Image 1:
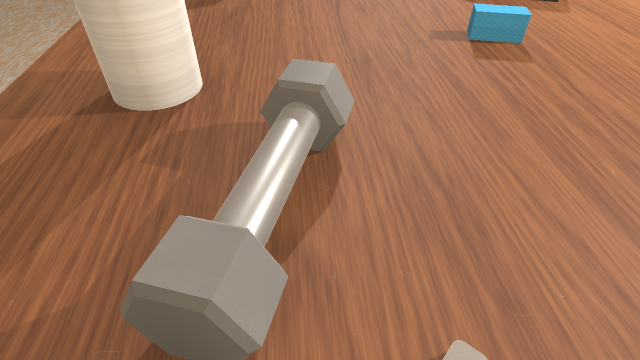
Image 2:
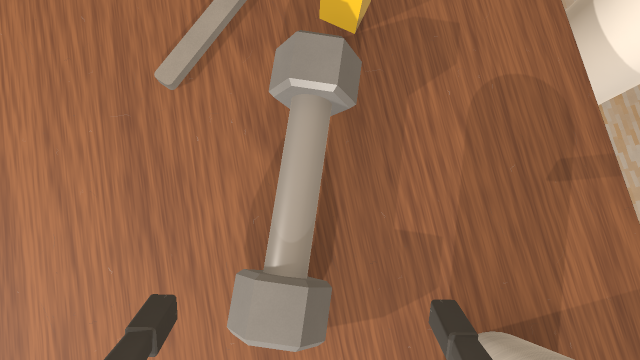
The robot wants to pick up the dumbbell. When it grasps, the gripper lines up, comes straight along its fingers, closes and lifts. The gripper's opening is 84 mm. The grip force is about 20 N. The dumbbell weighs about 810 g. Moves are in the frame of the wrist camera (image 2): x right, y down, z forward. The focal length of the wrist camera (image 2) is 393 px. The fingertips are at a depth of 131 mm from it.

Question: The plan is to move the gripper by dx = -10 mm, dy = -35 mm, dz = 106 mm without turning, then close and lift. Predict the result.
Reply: It's held firmly, and lifts cleanly.

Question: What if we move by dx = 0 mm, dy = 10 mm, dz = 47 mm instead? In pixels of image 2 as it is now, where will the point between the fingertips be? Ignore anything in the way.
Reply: (308, 296)

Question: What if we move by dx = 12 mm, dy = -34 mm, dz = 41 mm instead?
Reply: (335, 201)

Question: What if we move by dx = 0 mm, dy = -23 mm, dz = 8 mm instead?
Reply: (305, 235)

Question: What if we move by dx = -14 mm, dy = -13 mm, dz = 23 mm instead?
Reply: (271, 255)

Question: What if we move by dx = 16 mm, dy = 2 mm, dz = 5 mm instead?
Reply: (351, 309)

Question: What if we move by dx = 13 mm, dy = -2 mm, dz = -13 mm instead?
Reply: (345, 316)

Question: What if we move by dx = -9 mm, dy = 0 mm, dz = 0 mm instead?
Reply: (277, 309)
